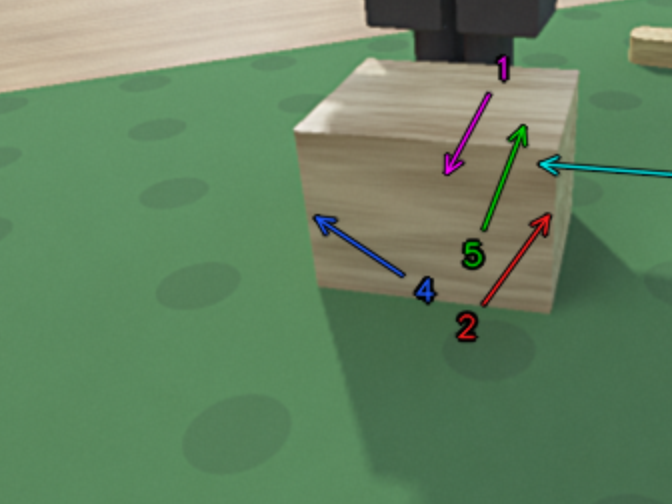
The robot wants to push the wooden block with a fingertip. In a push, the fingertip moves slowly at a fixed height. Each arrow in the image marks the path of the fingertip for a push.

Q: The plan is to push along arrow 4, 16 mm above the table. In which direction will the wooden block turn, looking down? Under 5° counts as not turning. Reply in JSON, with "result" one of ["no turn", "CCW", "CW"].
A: {"result": "CW"}
